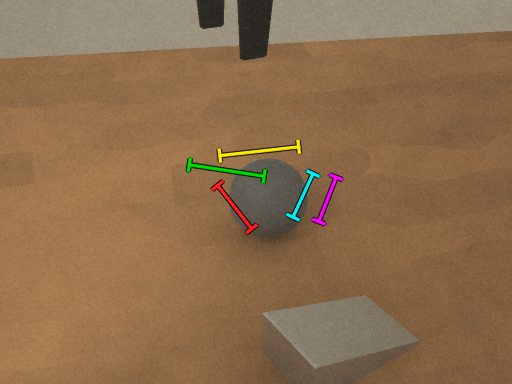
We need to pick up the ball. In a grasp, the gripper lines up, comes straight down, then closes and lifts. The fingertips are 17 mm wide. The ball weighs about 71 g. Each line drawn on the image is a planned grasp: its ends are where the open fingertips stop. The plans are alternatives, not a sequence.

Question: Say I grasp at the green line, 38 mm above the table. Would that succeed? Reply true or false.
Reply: false

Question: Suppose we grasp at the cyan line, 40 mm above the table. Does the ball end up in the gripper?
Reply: No.

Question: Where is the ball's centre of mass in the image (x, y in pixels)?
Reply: (268, 198)
